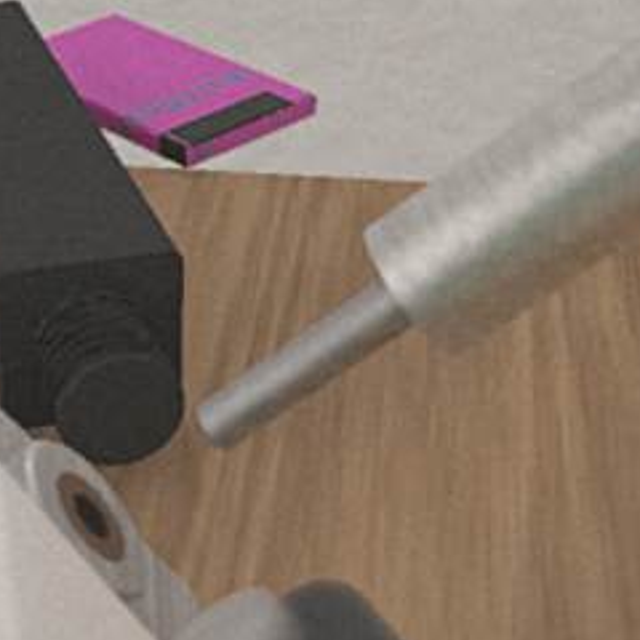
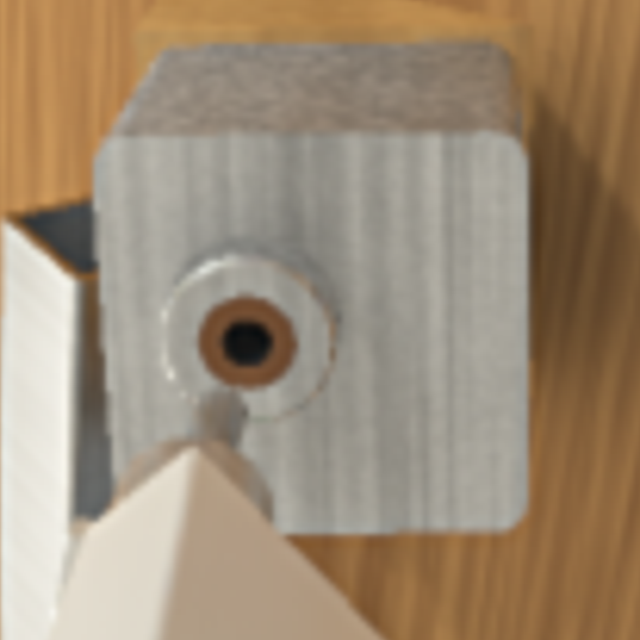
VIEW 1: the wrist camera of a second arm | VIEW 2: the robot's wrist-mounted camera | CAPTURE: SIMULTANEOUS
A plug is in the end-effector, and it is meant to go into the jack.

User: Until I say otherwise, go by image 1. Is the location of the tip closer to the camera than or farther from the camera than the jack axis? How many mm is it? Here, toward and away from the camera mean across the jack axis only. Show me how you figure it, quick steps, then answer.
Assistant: Image 1: tip at [207, 432], jack at [91, 516]
Image 2: tip at [222, 408], jack at [247, 343]
Let g be the gap along the axis, d the offset away from image 1's camera, and s the offset downward in image 1
s ≈ -0.3 mm
In image 1 it looks 10.5 mm out along the axis: 0.92 g + 0.39 d = 10.5
In image 2 it looks 5.2 mm out along the axis: 0.37 g - 0.9 d + 0.23 s = 5.2
Solving: g = 11.8 mm, d = -1.0 mm
Answer: Closer, 1.0 mm
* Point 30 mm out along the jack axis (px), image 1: [418, 293]
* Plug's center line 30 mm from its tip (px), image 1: [560, 190]
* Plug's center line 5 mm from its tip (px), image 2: [214, 434]
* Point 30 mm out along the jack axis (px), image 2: [205, 500]
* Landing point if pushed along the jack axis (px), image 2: [237, 352]
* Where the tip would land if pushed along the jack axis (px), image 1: [84, 516]
